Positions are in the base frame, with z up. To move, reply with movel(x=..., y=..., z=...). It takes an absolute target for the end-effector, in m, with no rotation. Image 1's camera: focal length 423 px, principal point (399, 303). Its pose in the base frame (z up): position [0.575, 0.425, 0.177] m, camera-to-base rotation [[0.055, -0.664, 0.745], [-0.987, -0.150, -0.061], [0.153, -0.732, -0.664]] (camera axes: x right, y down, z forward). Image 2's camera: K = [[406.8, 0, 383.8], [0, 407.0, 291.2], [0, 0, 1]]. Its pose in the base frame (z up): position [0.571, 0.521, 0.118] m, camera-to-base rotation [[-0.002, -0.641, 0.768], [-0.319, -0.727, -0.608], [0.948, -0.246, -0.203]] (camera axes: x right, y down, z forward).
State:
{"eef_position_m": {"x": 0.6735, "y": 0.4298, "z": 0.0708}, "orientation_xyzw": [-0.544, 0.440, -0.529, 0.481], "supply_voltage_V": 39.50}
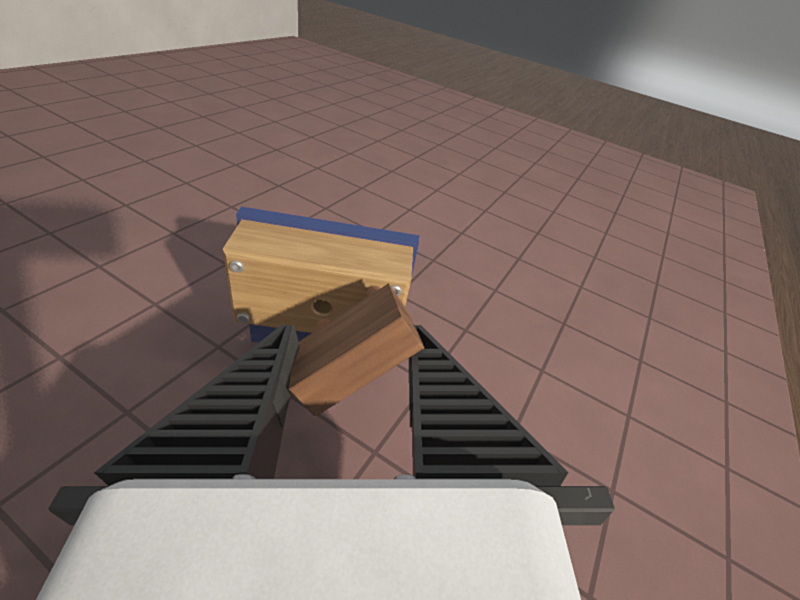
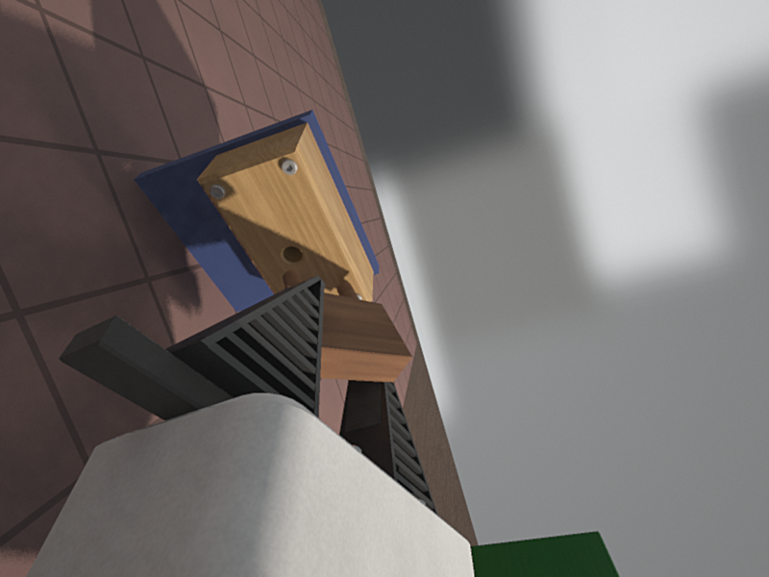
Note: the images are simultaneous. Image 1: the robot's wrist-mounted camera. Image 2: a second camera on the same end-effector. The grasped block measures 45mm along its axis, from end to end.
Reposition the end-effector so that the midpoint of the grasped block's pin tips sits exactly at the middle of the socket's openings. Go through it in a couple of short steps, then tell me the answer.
Now at {"x": 0.6735, "y": 0.4298, "z": 0.0708}
Move by {"x": 0.0052, "y": -0.0002, "z": -0.0066}
x: 0.6735 + 0.0052 = 0.6787
y: 0.4298 - 0.0002 = 0.4296
z: 0.0708 - 0.0066 = 0.0642
Answer: movel(x=0.6787, y=0.4296, z=0.0642)

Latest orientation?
[-0.544, 0.440, -0.529, 0.481]

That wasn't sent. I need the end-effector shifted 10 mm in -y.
movel(x=0.6735, y=0.4198, z=0.0708)
